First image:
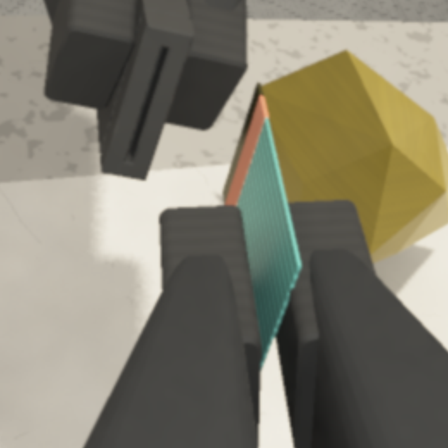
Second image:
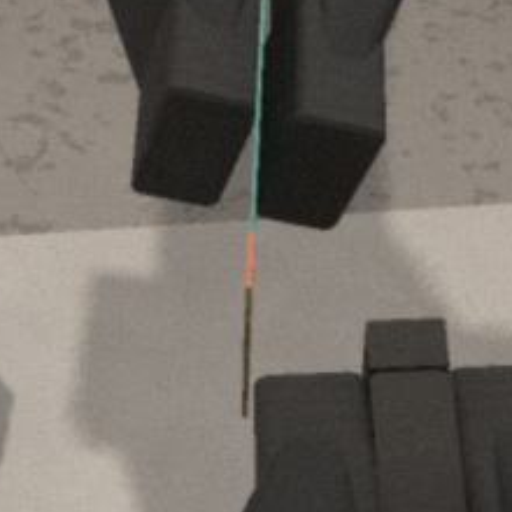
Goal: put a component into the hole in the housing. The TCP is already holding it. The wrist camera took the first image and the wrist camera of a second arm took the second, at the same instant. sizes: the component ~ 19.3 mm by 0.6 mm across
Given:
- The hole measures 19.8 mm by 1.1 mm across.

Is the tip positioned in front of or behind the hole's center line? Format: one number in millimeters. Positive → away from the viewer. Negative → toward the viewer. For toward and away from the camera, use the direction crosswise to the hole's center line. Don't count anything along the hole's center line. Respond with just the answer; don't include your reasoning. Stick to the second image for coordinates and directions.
0.3

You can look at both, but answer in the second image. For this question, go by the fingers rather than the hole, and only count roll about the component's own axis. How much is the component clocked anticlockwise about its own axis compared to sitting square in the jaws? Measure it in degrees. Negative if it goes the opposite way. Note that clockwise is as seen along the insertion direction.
-15

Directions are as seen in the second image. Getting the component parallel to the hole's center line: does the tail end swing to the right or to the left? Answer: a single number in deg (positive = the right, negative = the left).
-4

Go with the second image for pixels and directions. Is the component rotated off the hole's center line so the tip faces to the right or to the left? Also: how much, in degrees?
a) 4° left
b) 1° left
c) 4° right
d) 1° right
a

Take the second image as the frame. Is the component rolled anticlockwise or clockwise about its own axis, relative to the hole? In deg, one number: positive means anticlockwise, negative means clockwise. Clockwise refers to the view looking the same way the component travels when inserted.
3
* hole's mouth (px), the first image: (146, 107)
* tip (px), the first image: (240, 138)
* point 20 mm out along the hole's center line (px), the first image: (158, 184)
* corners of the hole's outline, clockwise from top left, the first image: (161, 47), (169, 49), (132, 163), (125, 162)
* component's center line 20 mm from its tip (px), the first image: (254, 217)
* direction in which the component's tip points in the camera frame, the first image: [-0.05, -0.52, 0.86]
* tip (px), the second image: (245, 373)
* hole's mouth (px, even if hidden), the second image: (396, 383)
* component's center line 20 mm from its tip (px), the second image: (253, 205)
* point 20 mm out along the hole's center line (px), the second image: (381, 212)
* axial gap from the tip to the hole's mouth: 2.2 mm
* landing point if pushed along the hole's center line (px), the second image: (246, 393)
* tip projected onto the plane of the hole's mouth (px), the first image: (238, 131)
